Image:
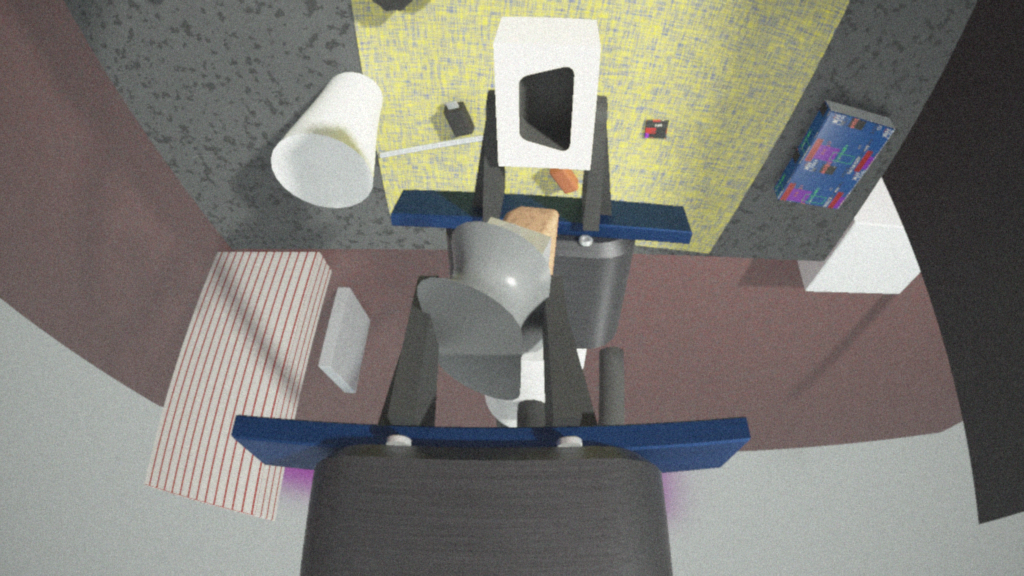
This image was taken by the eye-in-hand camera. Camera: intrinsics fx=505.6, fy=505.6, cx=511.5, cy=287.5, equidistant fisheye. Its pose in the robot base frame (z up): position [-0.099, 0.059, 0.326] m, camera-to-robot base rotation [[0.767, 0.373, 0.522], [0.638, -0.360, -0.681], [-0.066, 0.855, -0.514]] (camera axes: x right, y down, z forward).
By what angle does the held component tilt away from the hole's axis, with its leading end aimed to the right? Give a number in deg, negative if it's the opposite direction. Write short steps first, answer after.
Leading end at [536, 233]
30 mm back along its center line: [492, 313]
If it were straight, that would be at [529, 314]
The difference has a component of 37.4 px to the left
At about 3.88 px/mm, that's 37.4 / 3.88 = 9.6 mm
Its back end leans asin(9.6 / 30) = 19° that way, so its leading end points to the right
So: 19

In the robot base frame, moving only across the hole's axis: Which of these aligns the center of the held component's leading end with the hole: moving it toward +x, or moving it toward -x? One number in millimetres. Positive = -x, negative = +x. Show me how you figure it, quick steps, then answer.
Move to the right ≈ 0.2 mm, along [0.77, 0.63, 0.02]
Move further from the camera ≈ -23.6 mm, along [0.62, -0.77, 0.16]
x: 0.2 × 0.77 + -23.6 × 0.62 = -14.5 mm
So: 14.5

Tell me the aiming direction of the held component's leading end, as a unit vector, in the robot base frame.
[0.29, 0.18, -0.94]

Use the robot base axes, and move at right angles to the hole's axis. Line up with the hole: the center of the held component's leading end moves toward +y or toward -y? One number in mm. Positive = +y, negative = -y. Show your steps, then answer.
Move to the right ≈ 0.2 mm, along [0.77, 0.63, 0.02]
Move further from the camera ≈ -23.6 mm, along [0.62, -0.77, 0.16]
y: 0.2 × 0.63 + -23.6 × -0.77 = 18.3 mm
So: 18.3

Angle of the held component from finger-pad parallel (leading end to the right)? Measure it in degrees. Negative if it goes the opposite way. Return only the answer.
24

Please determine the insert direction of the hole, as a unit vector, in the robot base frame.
[0.12, -0.11, -0.99]

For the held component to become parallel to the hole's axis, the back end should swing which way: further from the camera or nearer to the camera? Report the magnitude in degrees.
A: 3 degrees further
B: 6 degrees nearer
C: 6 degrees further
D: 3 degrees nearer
B

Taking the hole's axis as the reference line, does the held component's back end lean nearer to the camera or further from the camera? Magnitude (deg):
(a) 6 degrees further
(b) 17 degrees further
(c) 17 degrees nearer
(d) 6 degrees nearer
a

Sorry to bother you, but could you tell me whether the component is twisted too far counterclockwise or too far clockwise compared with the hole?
Clockwise

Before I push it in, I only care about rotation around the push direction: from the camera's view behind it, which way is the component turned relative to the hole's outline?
Clockwise

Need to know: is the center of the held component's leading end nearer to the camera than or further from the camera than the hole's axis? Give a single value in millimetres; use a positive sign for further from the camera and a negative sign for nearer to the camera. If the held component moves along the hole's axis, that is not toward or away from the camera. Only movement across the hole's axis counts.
23.6

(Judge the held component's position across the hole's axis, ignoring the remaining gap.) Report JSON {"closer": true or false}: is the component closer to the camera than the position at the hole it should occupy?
{"closer": false}
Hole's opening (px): [545, 110]
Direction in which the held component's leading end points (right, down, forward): [0.40, -0.76, 0.51]
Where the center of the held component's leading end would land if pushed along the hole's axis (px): [540, 170]
